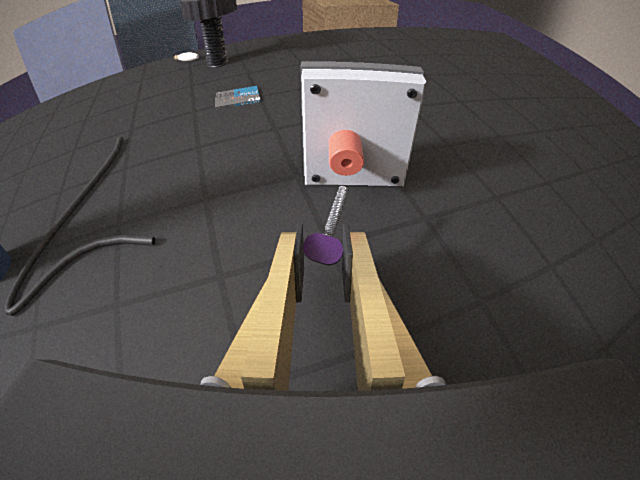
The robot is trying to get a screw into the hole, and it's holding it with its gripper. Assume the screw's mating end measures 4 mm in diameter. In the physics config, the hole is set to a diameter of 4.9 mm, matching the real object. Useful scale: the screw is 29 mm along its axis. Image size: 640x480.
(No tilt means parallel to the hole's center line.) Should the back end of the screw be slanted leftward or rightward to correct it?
It should be slanted rightward.
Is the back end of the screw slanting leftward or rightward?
It slants leftward.
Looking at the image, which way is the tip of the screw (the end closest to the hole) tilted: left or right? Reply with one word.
right
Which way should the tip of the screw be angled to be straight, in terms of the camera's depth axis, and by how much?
Away from the camera, 20°
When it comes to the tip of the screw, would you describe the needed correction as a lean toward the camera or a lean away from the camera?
Away
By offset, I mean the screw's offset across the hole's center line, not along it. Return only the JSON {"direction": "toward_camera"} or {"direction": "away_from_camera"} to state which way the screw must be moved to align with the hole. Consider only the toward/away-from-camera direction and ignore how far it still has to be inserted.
{"direction": "away_from_camera"}
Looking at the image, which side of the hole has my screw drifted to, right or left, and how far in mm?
Left, 1.7 mm
